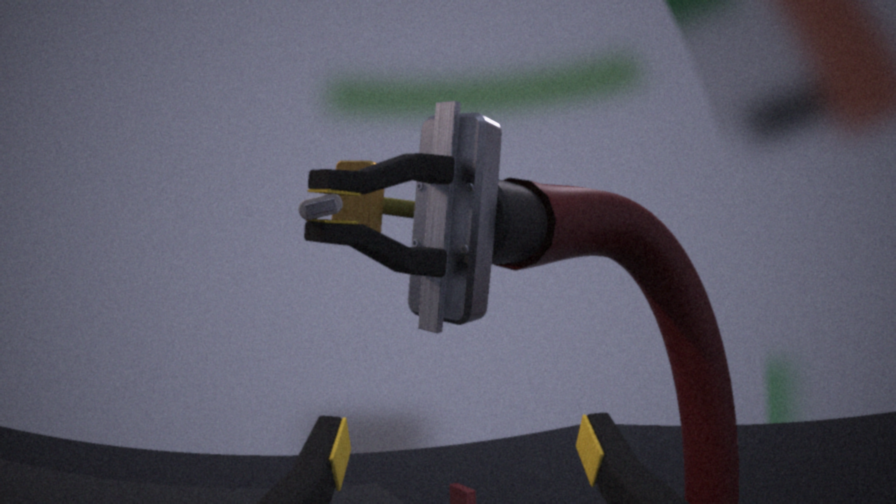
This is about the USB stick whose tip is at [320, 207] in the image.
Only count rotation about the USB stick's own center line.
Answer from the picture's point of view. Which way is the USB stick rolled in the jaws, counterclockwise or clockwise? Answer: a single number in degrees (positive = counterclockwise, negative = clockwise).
17
